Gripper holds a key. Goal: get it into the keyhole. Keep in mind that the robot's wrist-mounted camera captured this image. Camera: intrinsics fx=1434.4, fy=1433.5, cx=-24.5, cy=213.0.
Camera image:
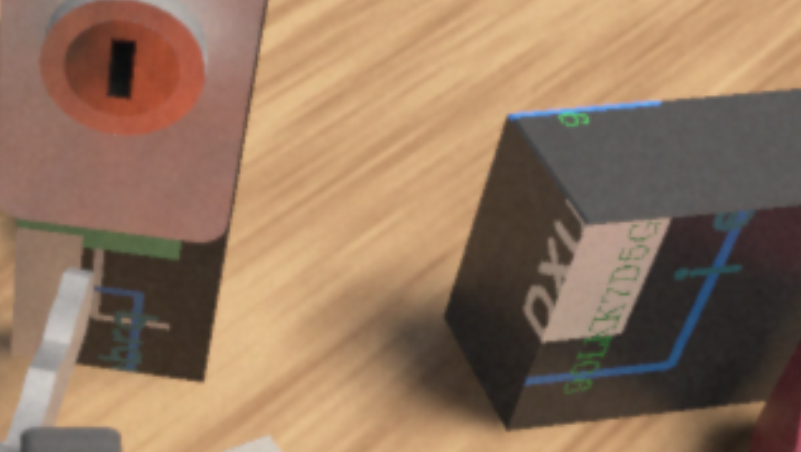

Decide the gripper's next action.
Swing the key's rear end 5.4° to the right, pivoting on its tip. Shift the key 3 mm nearer to the camera. Then push it straight in.
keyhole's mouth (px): (121, 69)
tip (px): (81, 278)
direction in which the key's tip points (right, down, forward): [0.28, -0.64, 0.71]
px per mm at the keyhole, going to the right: 8.0
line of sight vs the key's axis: 45.6°
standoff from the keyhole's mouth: 36 mm
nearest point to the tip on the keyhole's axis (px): (84, 260)
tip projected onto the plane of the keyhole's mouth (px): (118, 86)
